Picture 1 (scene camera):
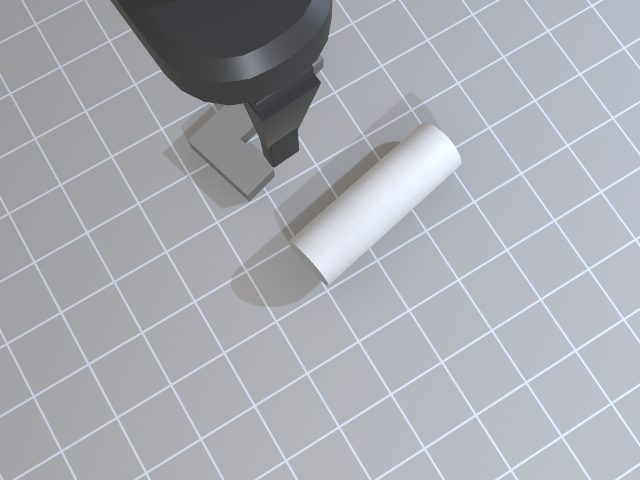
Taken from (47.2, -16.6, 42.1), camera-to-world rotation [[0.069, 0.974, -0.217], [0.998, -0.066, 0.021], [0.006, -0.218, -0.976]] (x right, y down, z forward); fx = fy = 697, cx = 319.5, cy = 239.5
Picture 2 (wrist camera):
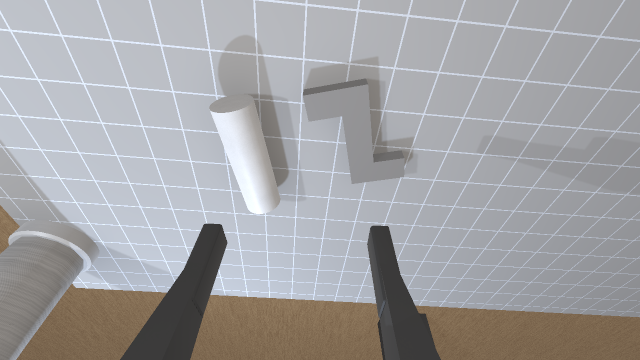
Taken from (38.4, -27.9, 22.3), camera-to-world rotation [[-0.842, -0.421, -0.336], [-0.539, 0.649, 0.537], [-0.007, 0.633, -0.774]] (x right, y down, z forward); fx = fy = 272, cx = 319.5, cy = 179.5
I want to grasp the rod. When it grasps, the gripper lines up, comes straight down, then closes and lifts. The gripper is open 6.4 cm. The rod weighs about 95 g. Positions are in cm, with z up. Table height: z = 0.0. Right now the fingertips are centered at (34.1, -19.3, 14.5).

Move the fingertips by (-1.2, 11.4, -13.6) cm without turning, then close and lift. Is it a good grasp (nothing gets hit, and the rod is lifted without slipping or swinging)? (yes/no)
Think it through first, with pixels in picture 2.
Open fingertips: (234, 195) and (293, 196)
Their height above the table: 0.8 cm
Way in: clear.
The fingers overlap it by 2.7 cm from their tips.
Width at the pads: 3.5 cm
Once gripped, the pads press on it head-on.
Weight: about 95 g
Center of mass: (249, 159), 5.4 cm horizontally from the middle of where it's gripped
The pads can hold that.
Answer: yes

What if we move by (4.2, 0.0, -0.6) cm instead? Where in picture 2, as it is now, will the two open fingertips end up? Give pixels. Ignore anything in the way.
(130, 185) and (286, 187)

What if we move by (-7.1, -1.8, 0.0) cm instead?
(374, 263) and (502, 265)

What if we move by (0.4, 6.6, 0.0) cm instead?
(177, 294) and (289, 295)

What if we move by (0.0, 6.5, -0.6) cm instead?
(189, 286) and (297, 287)
